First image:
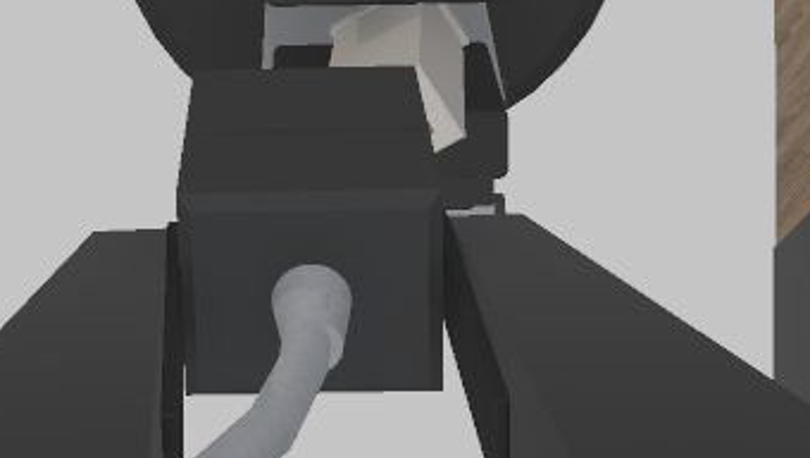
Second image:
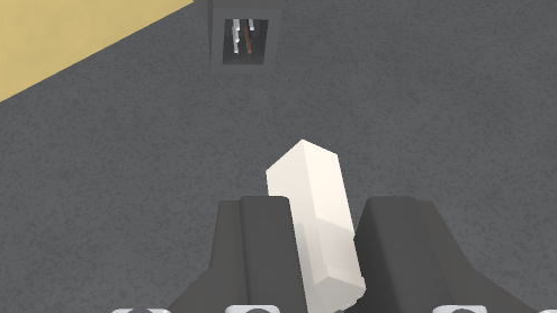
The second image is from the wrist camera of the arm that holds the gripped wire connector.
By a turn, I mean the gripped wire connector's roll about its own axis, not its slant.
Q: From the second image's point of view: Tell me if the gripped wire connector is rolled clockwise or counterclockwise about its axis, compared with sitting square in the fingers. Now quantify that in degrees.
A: Clockwise, 31°
